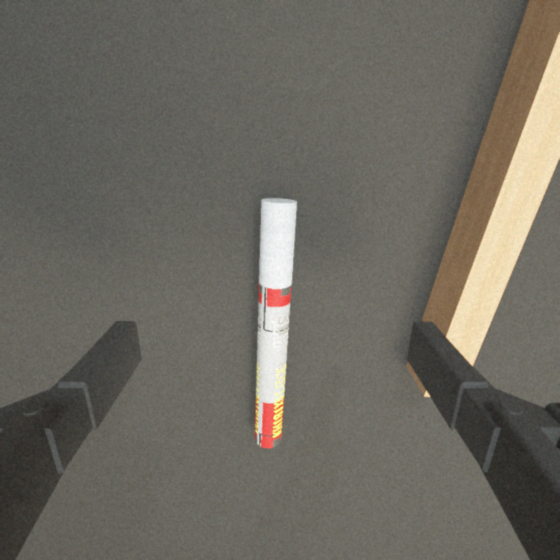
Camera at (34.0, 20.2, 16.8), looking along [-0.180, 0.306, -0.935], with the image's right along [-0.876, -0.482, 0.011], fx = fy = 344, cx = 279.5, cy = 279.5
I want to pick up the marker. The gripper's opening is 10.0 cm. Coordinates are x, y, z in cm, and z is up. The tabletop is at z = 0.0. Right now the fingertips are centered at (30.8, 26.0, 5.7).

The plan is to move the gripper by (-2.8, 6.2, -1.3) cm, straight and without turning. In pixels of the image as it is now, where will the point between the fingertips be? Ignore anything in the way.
(264, 452)

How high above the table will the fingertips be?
4.4 cm

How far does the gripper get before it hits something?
All the way

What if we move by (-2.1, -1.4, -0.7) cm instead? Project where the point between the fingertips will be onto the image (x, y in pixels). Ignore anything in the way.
(338, 325)

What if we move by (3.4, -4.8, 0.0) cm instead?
(253, 178)

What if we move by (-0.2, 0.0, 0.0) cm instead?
(279, 343)

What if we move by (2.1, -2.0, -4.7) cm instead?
(256, 237)
